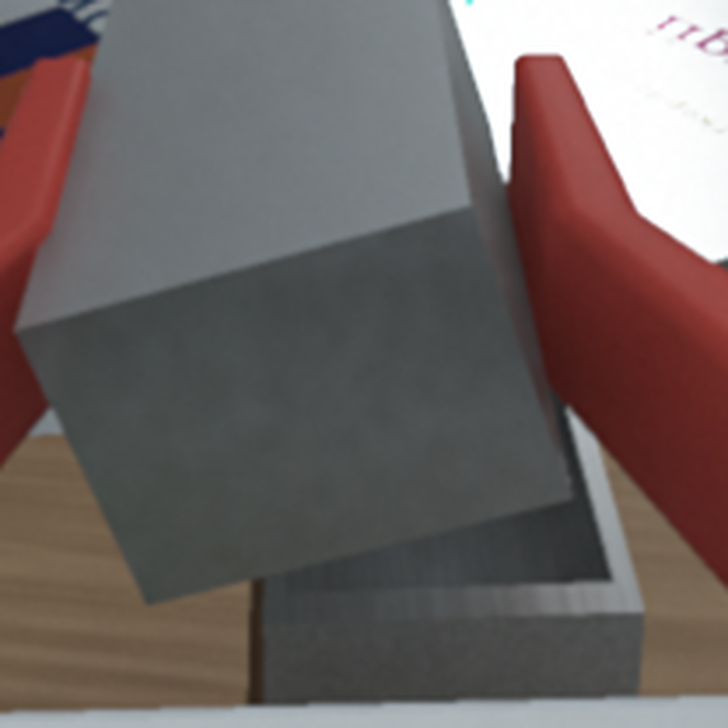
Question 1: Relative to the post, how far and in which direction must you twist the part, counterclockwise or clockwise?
Twist it 2° counterclockwise.
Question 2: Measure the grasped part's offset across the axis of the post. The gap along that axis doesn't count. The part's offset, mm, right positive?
-8 mm
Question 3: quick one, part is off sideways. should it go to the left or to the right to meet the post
to the right
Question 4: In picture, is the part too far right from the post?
No
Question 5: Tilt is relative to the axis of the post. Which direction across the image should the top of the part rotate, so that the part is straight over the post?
Right
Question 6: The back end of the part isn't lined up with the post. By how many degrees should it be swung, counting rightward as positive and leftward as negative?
+18°
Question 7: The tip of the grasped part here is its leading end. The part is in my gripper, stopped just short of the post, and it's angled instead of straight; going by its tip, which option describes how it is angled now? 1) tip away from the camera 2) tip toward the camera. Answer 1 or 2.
1
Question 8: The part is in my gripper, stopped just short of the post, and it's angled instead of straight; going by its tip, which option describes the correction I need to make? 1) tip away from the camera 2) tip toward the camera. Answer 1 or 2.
2
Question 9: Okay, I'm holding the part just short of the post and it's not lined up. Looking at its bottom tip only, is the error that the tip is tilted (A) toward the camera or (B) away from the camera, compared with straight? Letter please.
B
